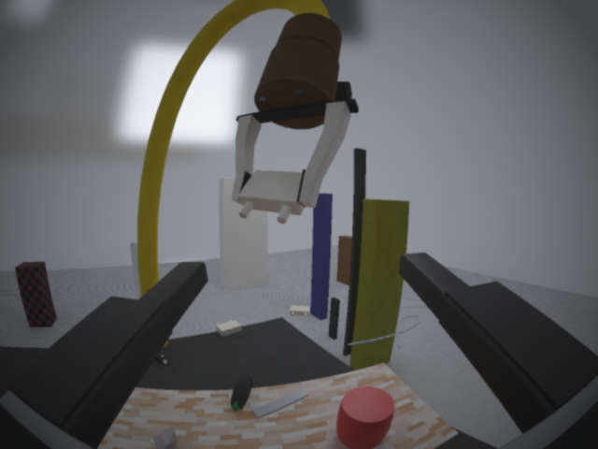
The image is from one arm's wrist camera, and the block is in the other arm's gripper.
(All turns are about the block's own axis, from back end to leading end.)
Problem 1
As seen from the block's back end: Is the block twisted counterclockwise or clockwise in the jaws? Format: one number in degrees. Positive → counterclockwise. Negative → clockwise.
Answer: 6
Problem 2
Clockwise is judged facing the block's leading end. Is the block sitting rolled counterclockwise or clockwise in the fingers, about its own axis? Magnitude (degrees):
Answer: clockwise, 6°
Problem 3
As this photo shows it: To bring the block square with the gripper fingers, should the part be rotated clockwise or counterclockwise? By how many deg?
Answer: counterclockwise, 6°
